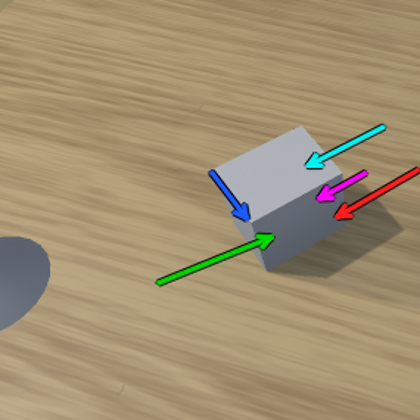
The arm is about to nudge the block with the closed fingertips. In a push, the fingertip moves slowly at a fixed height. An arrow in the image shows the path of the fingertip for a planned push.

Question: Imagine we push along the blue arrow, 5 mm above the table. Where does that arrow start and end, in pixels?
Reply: From [211, 172] to [246, 218]

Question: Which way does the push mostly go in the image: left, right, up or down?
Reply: down

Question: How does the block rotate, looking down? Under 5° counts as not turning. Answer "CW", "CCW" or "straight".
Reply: CCW
